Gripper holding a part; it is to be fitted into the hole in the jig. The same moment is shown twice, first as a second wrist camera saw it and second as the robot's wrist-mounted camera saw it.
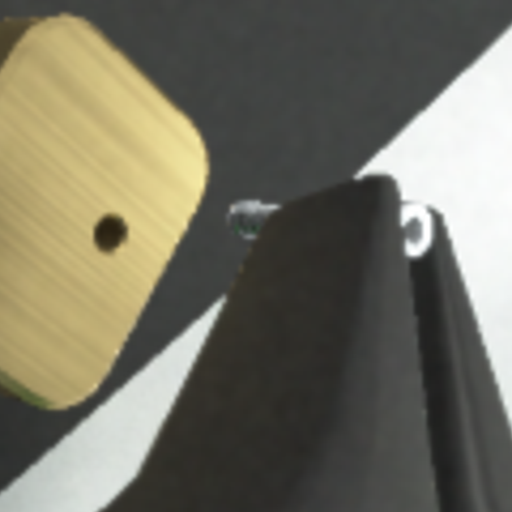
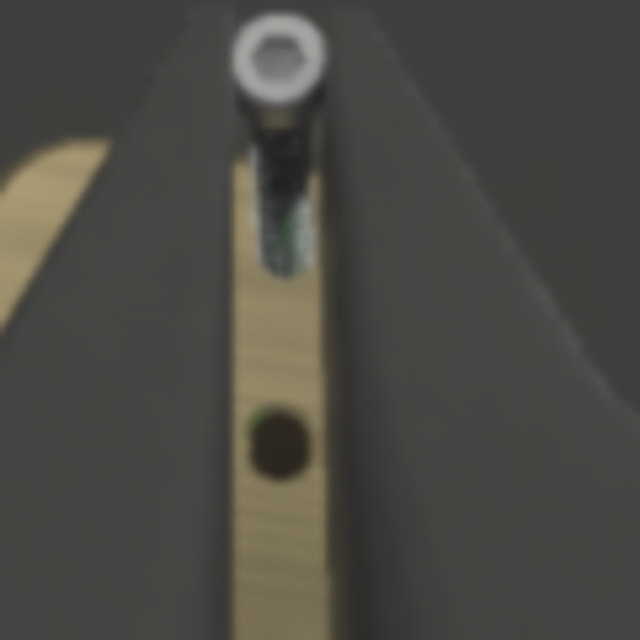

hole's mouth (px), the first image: [110, 234]
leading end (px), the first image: [239, 218]
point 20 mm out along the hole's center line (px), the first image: [248, 251]
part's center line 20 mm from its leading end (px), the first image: [406, 229]
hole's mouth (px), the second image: [279, 443]
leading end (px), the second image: [284, 252]
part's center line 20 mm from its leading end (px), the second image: [278, 68]
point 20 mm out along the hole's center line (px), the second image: [283, 289]
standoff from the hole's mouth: 17.2 mm
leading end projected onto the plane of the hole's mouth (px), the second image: [281, 385]
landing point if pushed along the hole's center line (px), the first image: [122, 207]
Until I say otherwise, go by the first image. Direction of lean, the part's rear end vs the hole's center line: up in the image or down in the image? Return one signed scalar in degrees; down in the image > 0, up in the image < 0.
-0.5
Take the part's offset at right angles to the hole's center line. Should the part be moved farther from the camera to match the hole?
No
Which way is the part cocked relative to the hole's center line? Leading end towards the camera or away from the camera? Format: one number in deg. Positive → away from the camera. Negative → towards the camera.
1.3
